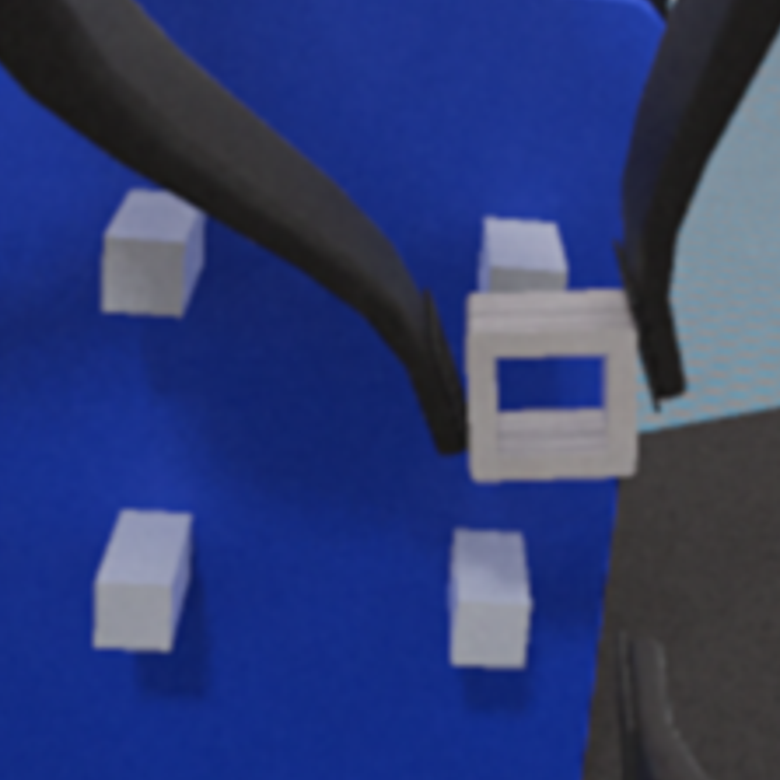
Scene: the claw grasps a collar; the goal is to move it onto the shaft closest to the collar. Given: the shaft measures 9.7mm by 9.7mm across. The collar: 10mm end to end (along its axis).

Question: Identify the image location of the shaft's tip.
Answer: (525, 304)
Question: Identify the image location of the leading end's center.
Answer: (549, 363)
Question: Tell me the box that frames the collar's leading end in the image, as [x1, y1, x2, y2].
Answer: [466, 288, 629, 435]
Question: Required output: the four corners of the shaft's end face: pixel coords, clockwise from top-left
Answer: (490, 265), (567, 271), (559, 343), (483, 337)
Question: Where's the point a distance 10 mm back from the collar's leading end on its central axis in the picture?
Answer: (552, 404)
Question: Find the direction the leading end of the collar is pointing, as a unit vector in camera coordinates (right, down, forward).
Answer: [-0.06, -0.42, 0.91]
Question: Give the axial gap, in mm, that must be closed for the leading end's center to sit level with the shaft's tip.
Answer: 17.9 mm
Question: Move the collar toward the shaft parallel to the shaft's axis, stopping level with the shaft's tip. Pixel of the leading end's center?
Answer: (539, 312)
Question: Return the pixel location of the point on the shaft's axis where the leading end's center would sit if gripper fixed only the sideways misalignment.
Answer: (534, 355)
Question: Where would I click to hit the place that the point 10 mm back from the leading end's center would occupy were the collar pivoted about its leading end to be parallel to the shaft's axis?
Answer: (555, 395)
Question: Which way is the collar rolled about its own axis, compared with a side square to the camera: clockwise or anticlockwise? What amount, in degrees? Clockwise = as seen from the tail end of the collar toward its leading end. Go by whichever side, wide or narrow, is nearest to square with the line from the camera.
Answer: clockwise, 4 deg
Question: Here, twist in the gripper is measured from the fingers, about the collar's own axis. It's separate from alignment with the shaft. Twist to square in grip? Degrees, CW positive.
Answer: -13°
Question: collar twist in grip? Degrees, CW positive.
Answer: +13°
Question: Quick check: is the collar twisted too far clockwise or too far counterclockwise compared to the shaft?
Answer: counterclockwise
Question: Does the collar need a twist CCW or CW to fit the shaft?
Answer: It needs a 7° twist CW.
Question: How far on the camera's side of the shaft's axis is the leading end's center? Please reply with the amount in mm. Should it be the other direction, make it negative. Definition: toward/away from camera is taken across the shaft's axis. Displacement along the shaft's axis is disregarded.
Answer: -1.4
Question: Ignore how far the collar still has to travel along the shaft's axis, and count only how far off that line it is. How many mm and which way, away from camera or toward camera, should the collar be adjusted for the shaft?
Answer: 1.4 mm toward the camera.
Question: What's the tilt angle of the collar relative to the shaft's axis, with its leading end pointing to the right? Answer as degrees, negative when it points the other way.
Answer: +3
